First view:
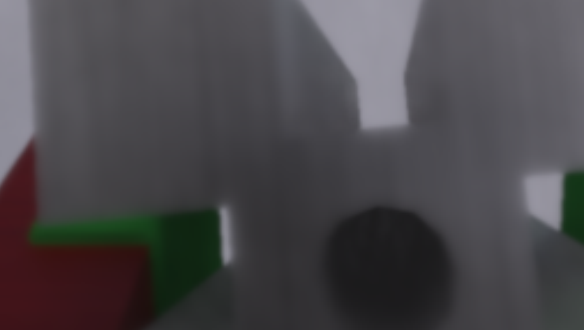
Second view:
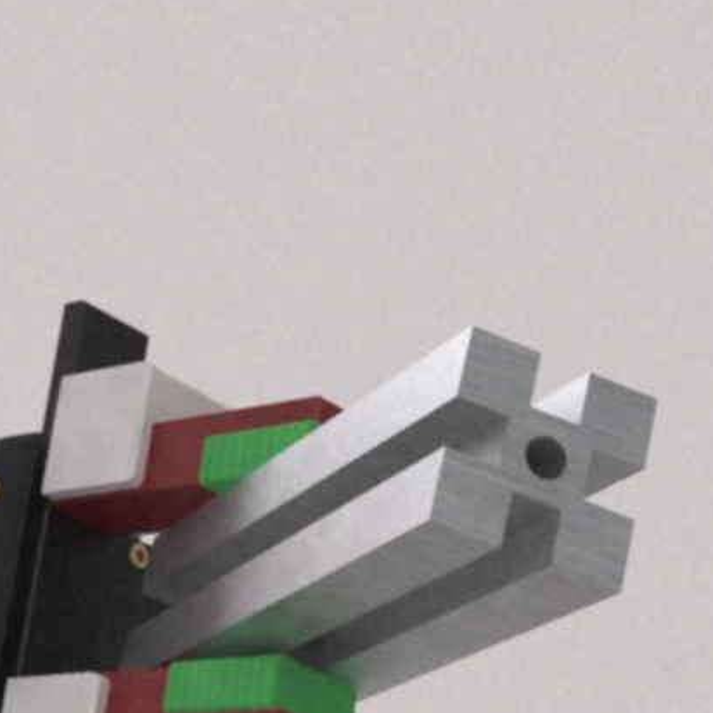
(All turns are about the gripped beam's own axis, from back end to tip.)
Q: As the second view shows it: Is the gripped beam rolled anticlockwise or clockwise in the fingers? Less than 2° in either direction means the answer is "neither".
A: clockwise
